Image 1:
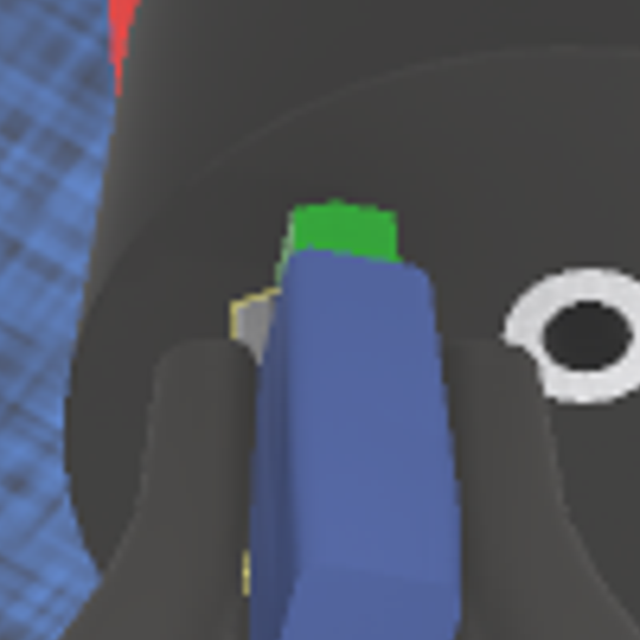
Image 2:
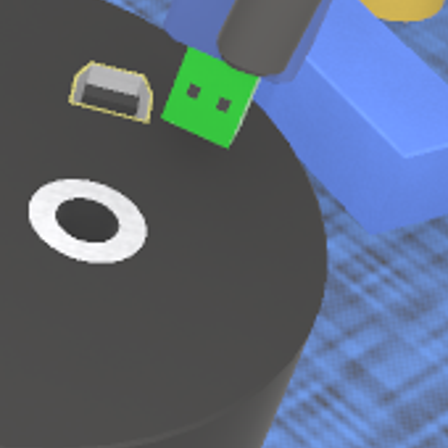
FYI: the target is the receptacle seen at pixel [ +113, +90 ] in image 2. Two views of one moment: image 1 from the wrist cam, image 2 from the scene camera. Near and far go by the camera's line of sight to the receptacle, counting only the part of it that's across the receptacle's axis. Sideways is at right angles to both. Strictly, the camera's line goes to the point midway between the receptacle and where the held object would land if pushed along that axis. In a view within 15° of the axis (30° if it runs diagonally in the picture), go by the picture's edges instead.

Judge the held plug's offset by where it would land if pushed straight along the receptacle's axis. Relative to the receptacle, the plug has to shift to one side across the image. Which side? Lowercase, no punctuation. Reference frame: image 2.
left
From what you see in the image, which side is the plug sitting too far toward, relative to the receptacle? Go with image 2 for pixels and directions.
The right
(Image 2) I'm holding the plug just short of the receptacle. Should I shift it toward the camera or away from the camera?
I should shift it away from the camera.
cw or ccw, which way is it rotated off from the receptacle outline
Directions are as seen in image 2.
cw
